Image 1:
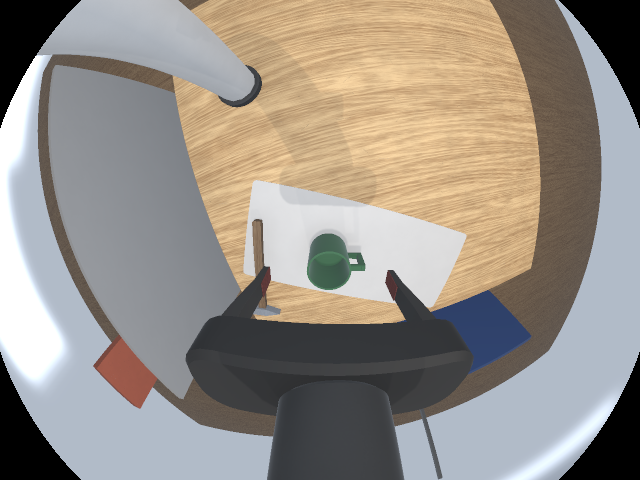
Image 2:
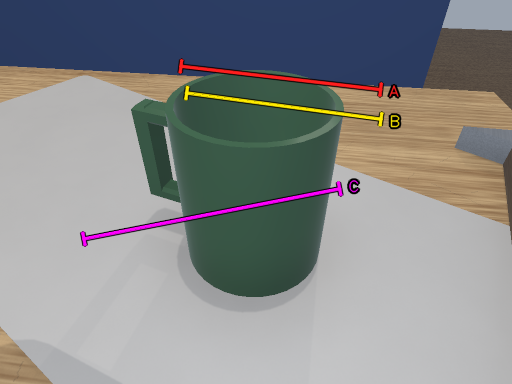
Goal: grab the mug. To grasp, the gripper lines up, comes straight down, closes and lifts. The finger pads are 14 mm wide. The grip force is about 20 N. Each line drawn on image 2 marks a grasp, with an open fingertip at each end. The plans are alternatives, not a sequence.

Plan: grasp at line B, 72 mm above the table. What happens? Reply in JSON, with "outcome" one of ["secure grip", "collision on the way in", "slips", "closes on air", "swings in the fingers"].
{"outcome": "slips"}

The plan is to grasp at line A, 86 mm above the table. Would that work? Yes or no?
No
